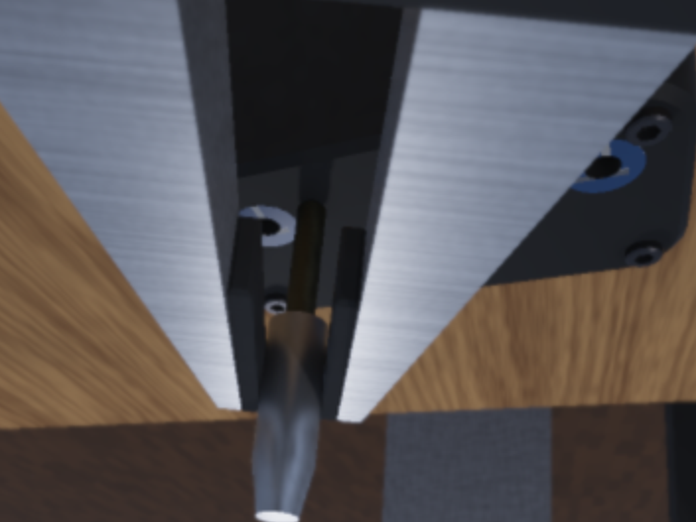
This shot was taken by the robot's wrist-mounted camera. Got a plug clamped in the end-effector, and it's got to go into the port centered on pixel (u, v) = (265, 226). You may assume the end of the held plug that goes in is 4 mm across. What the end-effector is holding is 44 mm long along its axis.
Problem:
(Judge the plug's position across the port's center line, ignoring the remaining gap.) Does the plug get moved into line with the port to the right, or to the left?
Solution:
left
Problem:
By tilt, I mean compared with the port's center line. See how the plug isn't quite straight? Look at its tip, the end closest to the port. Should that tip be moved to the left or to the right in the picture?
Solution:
Left
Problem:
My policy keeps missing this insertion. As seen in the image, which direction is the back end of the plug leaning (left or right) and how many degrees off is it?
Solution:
Left, 2 degrees
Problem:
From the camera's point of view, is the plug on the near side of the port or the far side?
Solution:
The near side.
